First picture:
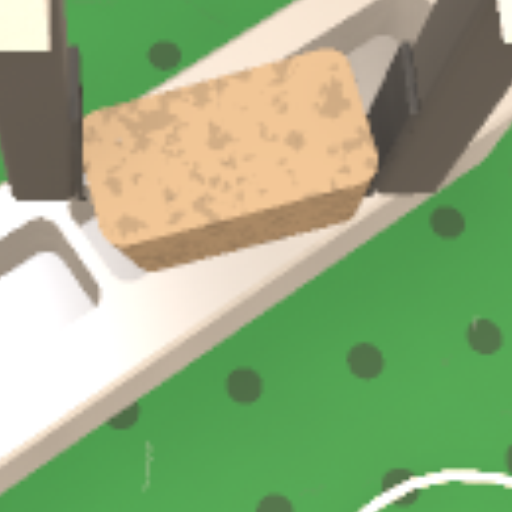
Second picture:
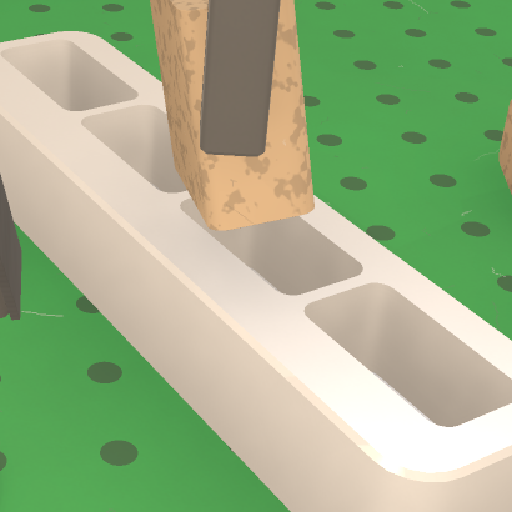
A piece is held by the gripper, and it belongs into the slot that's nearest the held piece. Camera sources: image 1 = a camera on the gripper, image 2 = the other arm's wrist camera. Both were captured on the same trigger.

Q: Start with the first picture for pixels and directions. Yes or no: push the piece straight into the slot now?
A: No. Tilt the piece's back end 5° to the right and 13° away from the viewer, pivoting on its lower end. Turn it 21° anticlockwise, as seen from its back end. Shift the piece 10.4 mm to the left and 5.6 mm away from the viewer. Then slide it straight in.

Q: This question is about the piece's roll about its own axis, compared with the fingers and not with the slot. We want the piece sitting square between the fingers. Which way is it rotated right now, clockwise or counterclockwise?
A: Right now it's rotated counterclockwise, by 13°.

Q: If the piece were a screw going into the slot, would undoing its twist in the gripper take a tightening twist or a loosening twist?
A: It would take a tightening twist of 13 degrees.
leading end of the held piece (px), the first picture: x=234, y=191
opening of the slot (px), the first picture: x=181, y=186
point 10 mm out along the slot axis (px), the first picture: x=183, y=167
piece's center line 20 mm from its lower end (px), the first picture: x=230, y=173
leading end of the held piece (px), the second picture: x=240, y=185
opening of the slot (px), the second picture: x=268, y=235
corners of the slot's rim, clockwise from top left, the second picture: x=173, y=202, x=253, y=180, x=371, y=271, x=286, y=299
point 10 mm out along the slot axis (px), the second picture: x=272, y=196
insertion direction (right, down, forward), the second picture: [-0.05, 0.83, 0.55]
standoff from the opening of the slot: 17.3 mm
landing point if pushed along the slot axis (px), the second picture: x=234, y=255
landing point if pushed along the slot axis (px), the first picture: x=226, y=222

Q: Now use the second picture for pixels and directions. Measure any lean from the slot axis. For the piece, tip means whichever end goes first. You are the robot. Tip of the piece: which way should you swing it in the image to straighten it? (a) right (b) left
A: b

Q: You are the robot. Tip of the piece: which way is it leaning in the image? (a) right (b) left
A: a
